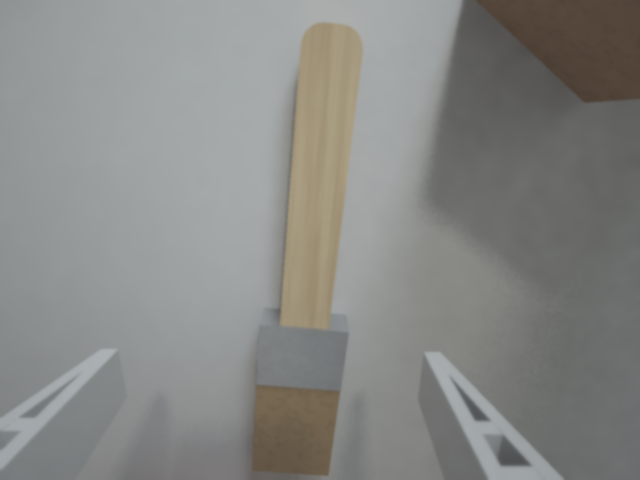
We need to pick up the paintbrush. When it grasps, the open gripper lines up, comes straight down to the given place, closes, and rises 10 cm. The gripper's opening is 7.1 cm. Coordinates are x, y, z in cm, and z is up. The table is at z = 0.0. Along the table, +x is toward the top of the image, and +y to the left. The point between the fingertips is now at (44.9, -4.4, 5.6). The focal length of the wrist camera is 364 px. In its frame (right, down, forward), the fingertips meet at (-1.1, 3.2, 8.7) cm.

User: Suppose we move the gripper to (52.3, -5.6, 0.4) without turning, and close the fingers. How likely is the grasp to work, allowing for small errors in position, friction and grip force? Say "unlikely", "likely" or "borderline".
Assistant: likely
